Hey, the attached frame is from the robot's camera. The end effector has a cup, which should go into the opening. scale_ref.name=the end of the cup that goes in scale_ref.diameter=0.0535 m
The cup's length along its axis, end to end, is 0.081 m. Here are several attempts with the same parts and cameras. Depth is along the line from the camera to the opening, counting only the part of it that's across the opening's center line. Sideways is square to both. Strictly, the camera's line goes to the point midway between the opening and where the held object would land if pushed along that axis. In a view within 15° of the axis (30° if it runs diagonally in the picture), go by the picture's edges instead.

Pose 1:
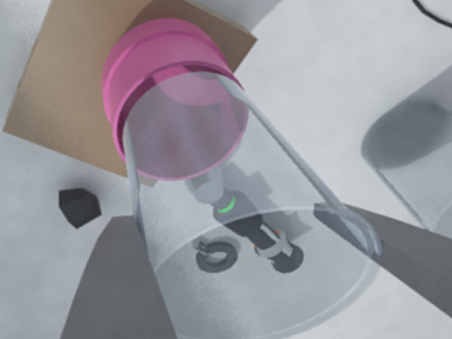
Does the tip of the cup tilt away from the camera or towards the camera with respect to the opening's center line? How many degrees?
4° towards
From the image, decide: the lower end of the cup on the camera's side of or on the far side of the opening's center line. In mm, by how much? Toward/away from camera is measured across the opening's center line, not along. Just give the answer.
4.0 mm to the camera's side
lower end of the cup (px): (186, 131)

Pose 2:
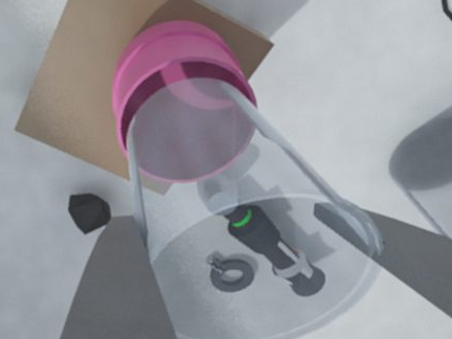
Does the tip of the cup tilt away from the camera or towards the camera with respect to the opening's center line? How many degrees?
5° towards
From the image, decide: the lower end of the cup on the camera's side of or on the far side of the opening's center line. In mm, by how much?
1.7 mm to the far side
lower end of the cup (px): (189, 137)

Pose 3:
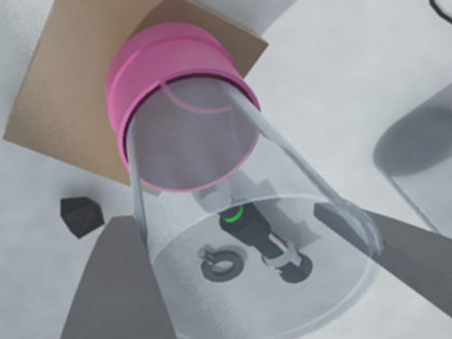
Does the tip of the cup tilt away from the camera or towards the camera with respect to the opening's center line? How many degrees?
0°
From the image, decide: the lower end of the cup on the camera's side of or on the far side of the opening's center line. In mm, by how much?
0.0 mm
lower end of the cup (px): (189, 137)

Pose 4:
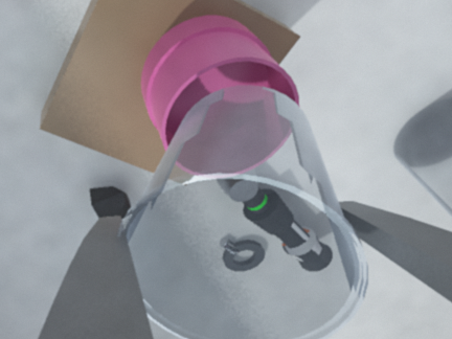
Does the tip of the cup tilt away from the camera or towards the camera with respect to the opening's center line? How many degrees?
16° away
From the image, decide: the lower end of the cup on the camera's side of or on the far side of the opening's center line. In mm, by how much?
2.5 mm to the far side
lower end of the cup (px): (240, 146)

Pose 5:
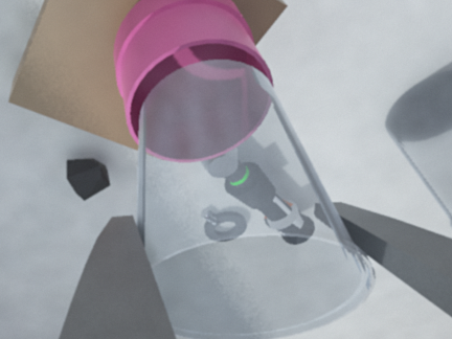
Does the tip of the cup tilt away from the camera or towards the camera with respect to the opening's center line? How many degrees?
2° towards
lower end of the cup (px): (205, 118)

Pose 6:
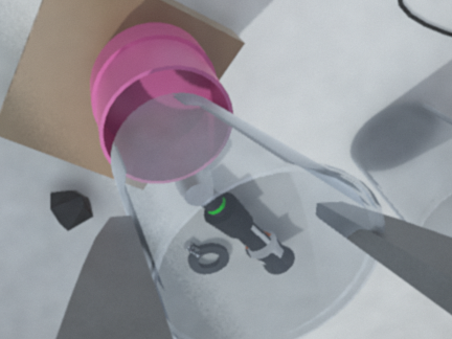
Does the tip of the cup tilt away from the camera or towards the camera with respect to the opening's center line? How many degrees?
5° away
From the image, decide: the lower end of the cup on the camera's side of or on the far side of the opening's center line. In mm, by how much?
3.8 mm to the far side
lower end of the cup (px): (171, 153)

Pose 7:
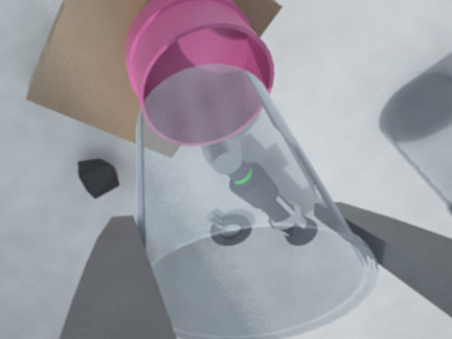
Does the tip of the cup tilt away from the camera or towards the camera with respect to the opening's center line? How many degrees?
4° towards
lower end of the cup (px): (201, 122)

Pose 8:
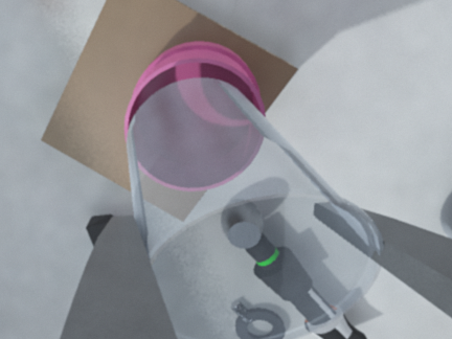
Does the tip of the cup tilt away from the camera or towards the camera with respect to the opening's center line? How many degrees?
14° towards
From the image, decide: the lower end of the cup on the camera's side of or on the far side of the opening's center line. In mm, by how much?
1.2 mm to the far side
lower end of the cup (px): (189, 137)
